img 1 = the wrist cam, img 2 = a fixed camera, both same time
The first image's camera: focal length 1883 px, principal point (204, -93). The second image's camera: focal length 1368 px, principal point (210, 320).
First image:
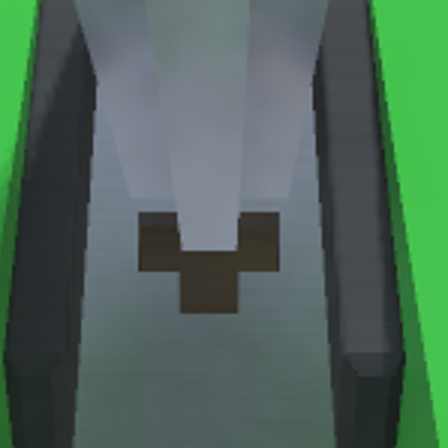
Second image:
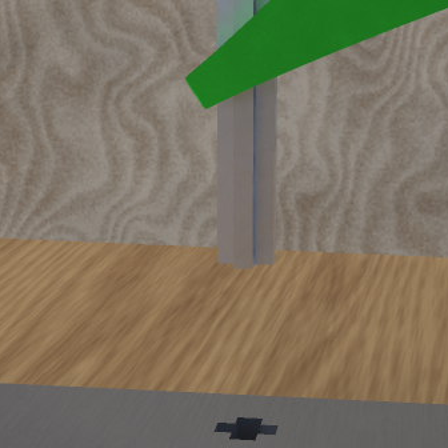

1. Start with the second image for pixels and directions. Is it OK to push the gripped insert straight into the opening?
Yes. It's lined up and straight, so slide it straight in.
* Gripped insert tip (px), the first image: (209, 172)
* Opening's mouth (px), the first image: (208, 242)
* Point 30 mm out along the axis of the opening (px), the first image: (210, 159)
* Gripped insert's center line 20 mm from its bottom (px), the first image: (206, 91)
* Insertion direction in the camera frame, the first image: [0.00, 0.31, 0.95]
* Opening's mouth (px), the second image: (246, 428)
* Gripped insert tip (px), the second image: (246, 261)
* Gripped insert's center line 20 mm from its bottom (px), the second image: (247, 125)
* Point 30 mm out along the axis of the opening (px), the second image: (246, 236)
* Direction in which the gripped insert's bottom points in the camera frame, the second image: [0.01, 0.96, 0.29]
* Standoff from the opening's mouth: 26.2 mm
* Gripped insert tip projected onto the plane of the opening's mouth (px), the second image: (246, 428)
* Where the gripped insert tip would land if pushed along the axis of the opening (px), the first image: (208, 242)
